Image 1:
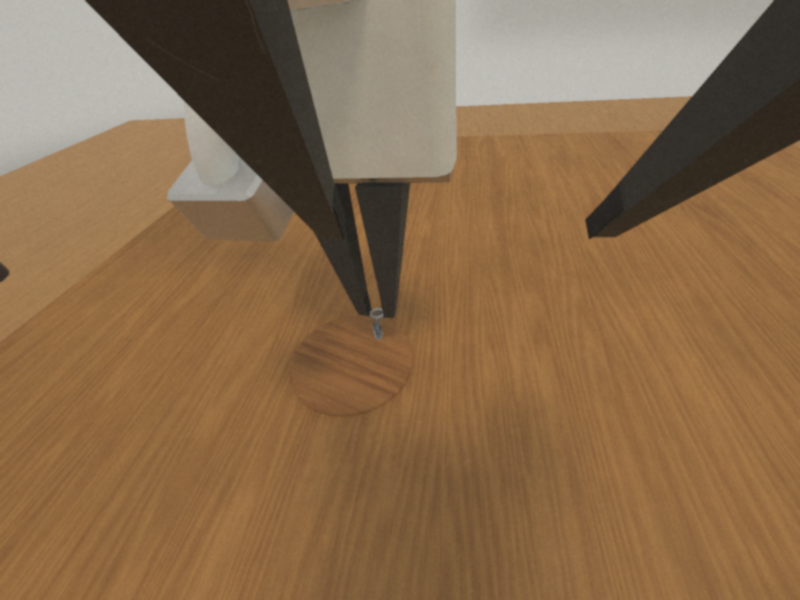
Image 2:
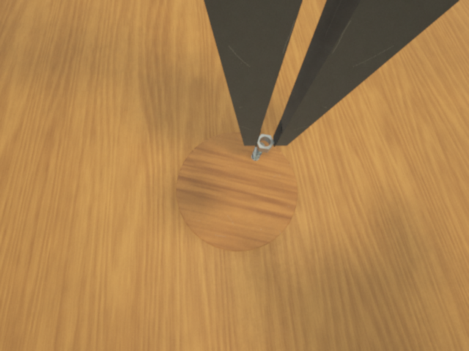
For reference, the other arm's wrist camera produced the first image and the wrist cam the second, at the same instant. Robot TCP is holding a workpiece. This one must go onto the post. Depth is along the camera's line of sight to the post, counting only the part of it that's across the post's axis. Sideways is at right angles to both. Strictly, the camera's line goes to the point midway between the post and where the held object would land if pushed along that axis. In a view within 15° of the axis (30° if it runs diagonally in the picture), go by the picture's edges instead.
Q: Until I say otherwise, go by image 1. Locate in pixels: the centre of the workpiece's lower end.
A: [378, 318]
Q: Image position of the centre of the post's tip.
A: [375, 318]
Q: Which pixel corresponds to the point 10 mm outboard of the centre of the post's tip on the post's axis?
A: [373, 308]
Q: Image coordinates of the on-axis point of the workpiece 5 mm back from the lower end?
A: [377, 313]
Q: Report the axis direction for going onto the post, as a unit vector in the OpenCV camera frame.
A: [0.07, 0.74, 0.67]
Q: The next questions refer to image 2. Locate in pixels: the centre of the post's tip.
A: [260, 145]
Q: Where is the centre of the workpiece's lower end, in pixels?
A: [263, 145]
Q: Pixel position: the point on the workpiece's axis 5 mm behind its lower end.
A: [265, 141]
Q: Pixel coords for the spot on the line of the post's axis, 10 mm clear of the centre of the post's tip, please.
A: [263, 138]
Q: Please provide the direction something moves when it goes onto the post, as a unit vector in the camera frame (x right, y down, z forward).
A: [-0.05, 0.27, 0.96]
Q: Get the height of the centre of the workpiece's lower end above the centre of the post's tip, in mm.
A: 0 mm
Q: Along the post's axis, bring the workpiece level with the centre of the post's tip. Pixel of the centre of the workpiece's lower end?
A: [263, 145]
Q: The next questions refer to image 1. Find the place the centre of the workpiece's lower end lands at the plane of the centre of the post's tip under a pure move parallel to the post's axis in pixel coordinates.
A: [378, 319]
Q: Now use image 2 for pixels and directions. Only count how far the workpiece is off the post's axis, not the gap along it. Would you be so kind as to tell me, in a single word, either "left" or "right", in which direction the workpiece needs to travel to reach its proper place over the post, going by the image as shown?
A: left
